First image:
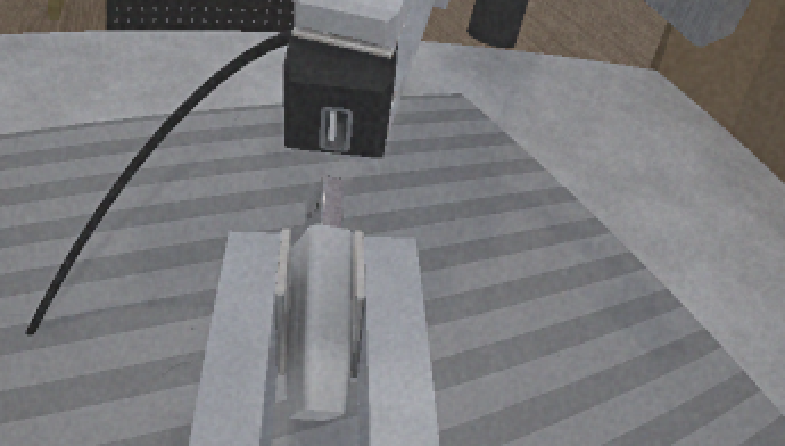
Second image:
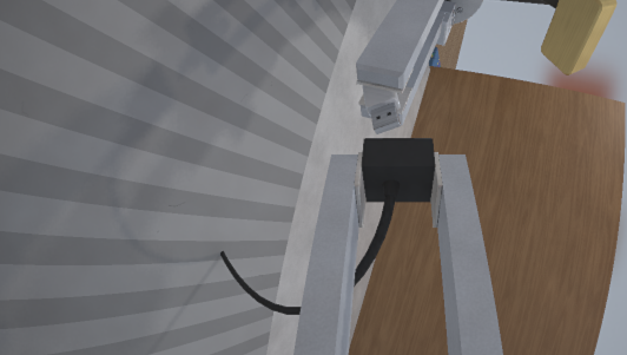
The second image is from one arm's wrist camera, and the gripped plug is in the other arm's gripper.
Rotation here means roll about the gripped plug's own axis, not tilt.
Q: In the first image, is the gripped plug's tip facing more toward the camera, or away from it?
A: Away
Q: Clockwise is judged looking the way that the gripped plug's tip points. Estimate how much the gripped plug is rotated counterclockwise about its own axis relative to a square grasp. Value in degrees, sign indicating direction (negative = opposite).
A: -19
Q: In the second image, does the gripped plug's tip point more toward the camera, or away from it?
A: Toward
